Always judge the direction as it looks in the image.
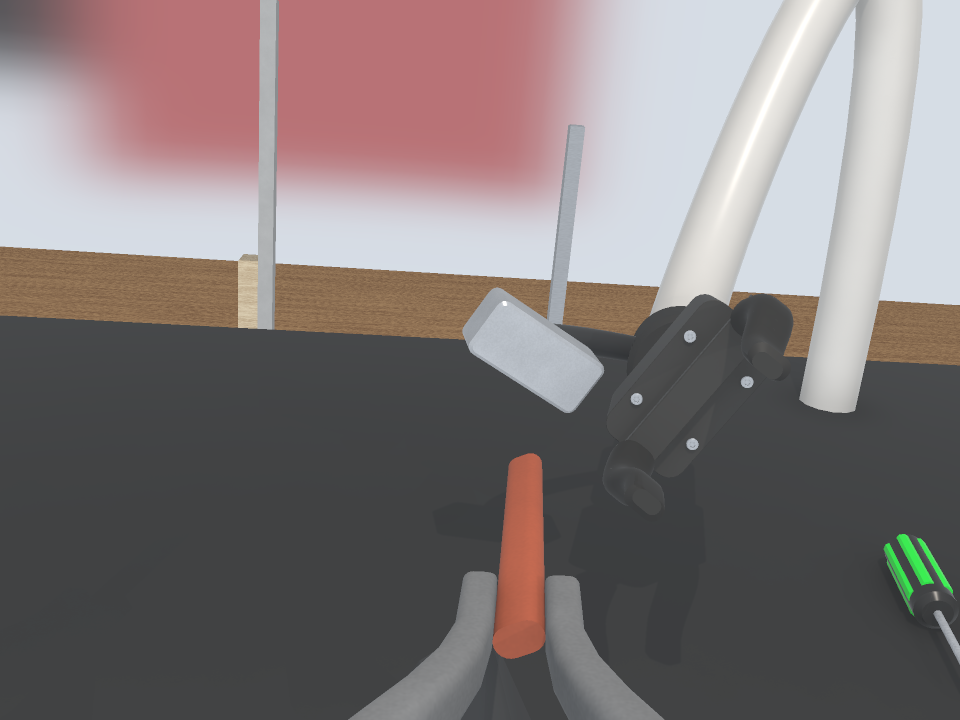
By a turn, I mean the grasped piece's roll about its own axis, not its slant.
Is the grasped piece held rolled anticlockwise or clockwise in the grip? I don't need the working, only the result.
Anticlockwise
